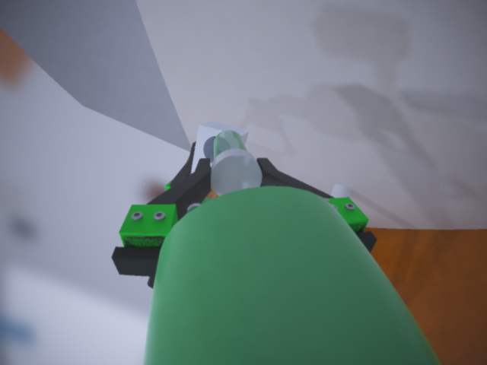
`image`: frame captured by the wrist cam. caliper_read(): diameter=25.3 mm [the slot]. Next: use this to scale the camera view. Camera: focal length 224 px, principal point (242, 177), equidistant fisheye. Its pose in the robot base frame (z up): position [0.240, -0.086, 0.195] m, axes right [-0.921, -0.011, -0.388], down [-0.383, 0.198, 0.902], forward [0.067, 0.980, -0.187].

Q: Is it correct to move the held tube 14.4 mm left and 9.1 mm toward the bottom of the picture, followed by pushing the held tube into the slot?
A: No. Tilt the held tube's back end 21° left and 7° toward the top of the picture, pivoting on its leading end. Then make that move, and guide it straight in.
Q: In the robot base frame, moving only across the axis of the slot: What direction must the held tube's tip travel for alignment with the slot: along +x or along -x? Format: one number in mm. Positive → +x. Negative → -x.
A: 10.5
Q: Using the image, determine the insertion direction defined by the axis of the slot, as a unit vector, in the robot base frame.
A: [-0.02, 0.82, -0.57]
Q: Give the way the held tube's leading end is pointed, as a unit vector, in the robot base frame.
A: [0.35, 0.78, -0.52]
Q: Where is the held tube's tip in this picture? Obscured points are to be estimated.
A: (228, 144)
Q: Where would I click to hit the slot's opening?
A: (217, 150)
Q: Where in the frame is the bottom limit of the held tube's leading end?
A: (228, 156)
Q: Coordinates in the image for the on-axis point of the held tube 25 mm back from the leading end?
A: (231, 156)
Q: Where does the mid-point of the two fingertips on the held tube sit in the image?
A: (233, 167)
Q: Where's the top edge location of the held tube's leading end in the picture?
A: (228, 131)
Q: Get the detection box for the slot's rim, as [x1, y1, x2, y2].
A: [203, 136, 231, 164]
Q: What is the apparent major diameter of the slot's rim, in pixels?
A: 30
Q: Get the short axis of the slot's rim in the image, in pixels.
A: 27
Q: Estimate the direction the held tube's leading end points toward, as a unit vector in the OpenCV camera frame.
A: [-0.13, -0.45, 0.88]
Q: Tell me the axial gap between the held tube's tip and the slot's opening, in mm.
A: 14.5
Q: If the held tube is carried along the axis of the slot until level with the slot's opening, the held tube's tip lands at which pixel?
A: (233, 140)
